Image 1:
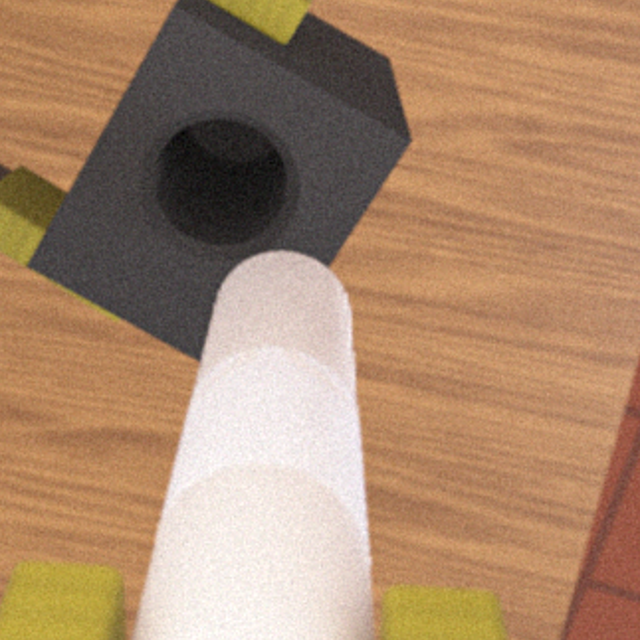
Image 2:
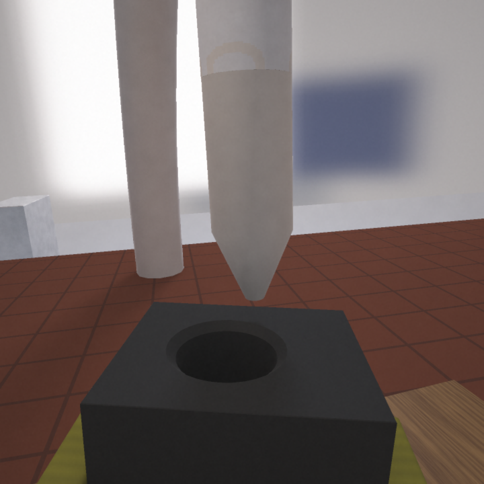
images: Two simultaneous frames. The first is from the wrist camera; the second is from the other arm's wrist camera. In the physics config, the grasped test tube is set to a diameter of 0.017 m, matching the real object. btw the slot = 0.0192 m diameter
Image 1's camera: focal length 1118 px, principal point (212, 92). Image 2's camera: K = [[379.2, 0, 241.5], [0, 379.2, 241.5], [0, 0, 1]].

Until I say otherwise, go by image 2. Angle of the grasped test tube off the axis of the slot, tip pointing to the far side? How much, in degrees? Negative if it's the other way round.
2
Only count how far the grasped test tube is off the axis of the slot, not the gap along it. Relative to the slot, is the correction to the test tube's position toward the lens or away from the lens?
Toward the lens
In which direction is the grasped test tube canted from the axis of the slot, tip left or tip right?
Right
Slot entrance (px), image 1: (219, 187)
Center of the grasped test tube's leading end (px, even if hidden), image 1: (285, 274)
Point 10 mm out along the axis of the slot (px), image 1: (212, 212)
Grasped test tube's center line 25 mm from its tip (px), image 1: (279, 347)
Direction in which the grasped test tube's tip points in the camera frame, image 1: [0.09, -0.18, 0.98]
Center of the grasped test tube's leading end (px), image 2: (254, 296)
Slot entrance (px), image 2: (226, 346)
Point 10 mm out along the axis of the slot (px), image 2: (227, 297)
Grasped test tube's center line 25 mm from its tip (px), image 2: (250, 182)
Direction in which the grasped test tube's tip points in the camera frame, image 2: [0.04, 0.96, 0.28]
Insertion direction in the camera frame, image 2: [-0.02, 0.97, 0.24]
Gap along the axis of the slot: 5 mm
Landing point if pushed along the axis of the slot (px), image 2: (254, 316)
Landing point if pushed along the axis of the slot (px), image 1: (286, 261)
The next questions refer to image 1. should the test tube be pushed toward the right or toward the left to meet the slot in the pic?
toward the left
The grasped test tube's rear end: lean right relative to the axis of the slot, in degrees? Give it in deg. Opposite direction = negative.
-1
